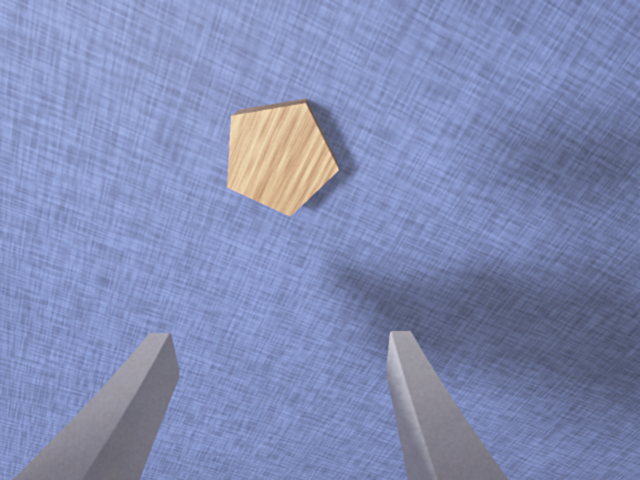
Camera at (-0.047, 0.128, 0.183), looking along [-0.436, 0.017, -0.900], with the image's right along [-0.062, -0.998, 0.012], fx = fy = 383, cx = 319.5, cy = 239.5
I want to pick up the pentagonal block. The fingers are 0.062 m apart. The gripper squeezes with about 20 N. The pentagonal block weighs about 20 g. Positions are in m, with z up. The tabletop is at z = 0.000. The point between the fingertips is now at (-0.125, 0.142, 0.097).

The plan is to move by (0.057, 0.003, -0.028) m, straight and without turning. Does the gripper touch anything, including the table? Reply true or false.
false

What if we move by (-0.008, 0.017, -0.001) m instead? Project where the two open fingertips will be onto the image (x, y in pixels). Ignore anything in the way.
(125, 375) and (330, 374)

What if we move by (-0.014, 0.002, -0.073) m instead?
(228, 270) and (358, 269)
